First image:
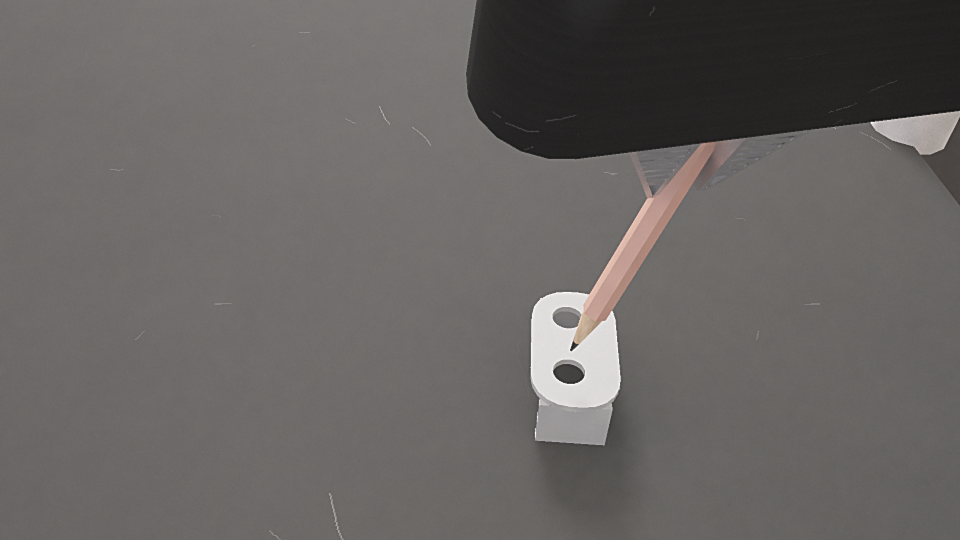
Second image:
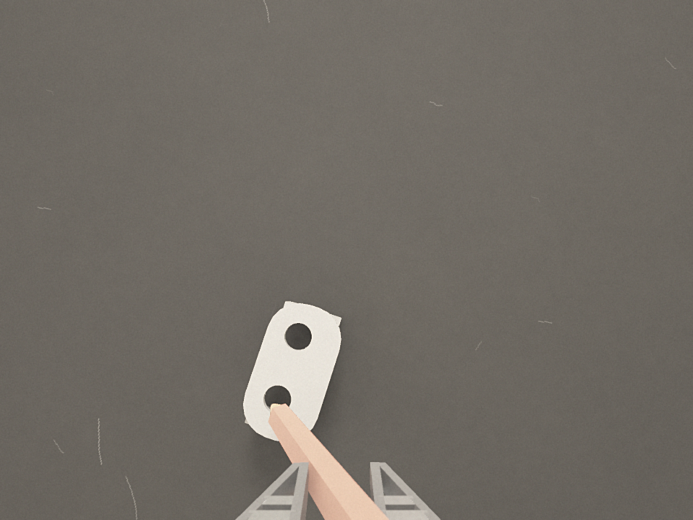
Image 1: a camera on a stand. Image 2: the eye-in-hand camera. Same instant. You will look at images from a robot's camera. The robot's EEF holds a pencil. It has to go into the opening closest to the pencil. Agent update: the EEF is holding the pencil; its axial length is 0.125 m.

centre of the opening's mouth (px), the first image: x=568, y=371
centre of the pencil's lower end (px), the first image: x=571, y=350
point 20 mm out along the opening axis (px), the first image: x=574, y=336
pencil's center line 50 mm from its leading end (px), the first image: x=634, y=248
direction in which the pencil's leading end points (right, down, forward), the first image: [-0.37, 0.75, 0.55]
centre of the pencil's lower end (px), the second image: x=272, y=404
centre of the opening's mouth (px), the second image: x=277, y=399
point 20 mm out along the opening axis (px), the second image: x=268, y=412
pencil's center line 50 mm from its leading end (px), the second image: x=301, y=445
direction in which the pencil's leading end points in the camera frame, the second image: [-0.36, 0.10, 0.93]
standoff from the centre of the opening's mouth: 11.3 mm
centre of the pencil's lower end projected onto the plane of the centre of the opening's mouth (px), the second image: x=277, y=397
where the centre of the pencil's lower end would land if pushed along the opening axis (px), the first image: x=567, y=370
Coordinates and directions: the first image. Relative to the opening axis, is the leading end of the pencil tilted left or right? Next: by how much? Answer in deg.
left, 18 degrees
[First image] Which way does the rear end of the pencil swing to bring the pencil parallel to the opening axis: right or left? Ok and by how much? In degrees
left, 18 degrees
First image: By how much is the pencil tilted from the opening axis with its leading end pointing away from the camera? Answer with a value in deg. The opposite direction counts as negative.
-10
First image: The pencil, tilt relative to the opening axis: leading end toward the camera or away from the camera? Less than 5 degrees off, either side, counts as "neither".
toward
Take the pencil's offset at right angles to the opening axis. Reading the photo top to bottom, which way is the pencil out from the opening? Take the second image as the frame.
Toward the top
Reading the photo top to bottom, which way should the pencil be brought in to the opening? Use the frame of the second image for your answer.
Toward the bottom
